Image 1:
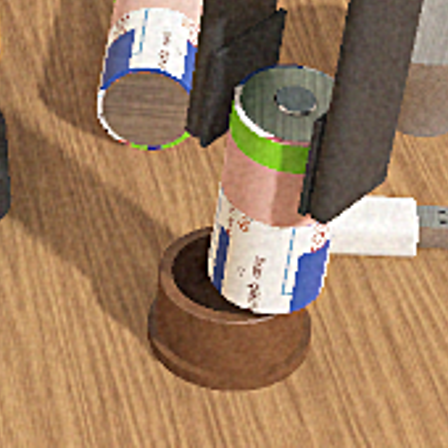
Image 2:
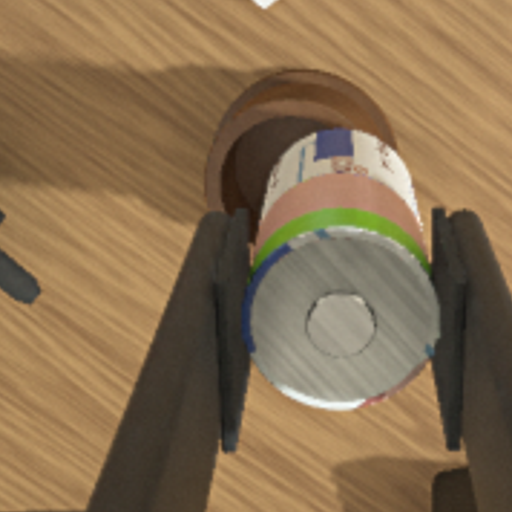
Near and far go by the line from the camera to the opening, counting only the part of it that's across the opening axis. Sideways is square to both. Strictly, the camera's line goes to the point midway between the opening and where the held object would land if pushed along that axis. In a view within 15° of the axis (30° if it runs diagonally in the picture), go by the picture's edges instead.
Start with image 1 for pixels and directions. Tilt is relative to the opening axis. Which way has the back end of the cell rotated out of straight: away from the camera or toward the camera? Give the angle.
Toward the camera, 4°
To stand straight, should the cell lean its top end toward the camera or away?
away
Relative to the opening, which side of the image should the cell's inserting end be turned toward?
Right
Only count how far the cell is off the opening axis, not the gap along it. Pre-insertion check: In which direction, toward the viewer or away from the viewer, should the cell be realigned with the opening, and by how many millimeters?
Away from the viewer, 5.8 mm
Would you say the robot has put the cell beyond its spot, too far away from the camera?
No
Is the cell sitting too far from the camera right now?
No
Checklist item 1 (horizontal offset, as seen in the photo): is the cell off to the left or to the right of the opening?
Right
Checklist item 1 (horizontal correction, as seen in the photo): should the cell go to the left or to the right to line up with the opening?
Left
